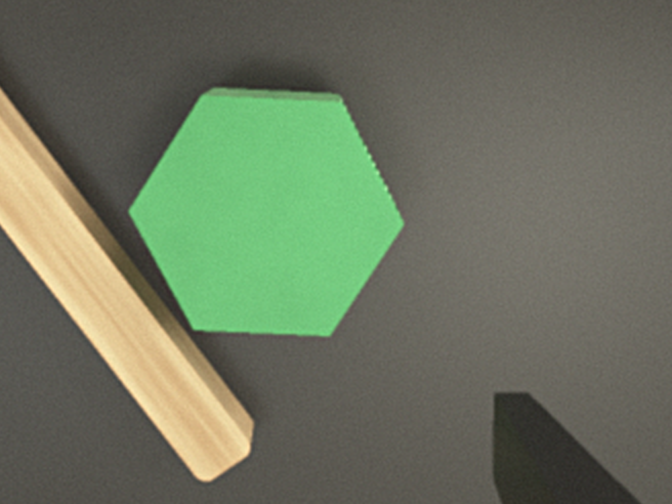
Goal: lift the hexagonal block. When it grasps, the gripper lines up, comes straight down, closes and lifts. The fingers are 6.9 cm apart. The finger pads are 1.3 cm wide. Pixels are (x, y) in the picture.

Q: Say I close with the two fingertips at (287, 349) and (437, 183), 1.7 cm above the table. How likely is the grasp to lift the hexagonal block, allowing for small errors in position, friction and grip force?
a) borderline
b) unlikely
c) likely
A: a
